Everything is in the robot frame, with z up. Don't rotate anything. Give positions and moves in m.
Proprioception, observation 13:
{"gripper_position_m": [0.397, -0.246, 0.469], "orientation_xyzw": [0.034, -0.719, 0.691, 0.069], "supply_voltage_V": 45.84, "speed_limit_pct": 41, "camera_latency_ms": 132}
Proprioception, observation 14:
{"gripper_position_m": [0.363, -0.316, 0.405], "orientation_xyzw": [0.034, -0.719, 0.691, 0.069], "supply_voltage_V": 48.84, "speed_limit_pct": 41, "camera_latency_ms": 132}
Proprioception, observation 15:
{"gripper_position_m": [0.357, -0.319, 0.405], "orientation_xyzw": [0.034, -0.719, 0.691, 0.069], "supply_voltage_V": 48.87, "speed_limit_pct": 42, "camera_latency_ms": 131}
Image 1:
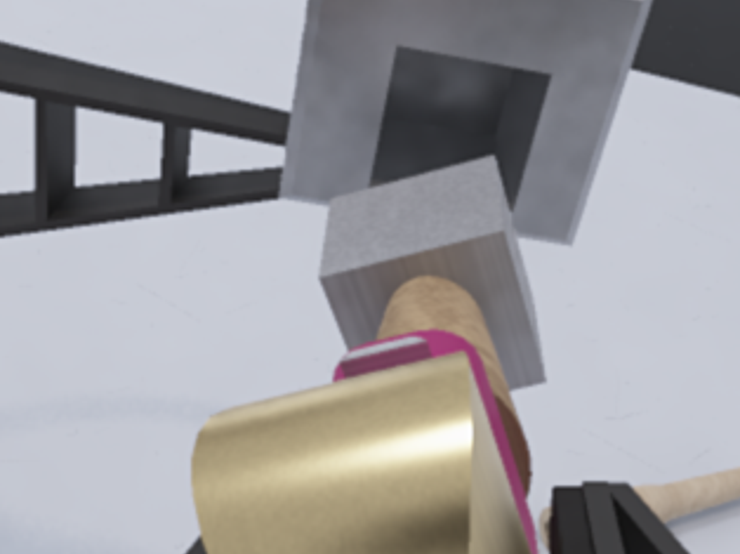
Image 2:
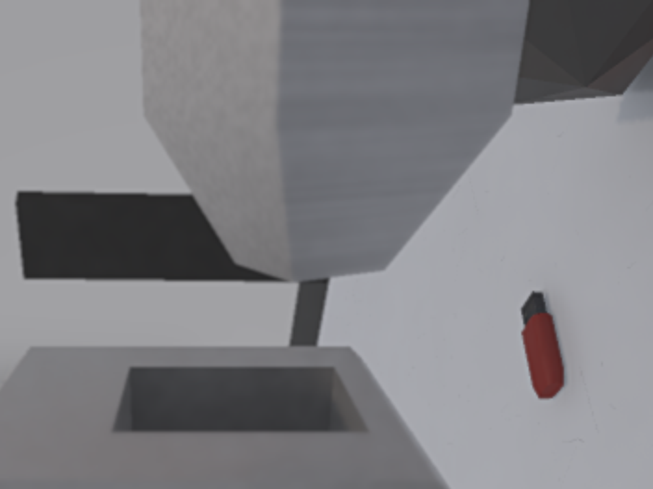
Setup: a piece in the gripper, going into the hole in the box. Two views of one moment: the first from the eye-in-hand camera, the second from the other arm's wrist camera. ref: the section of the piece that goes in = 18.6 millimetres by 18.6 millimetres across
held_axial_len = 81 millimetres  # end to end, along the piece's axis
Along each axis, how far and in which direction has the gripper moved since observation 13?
[-0.040, -0.073, -0.064]
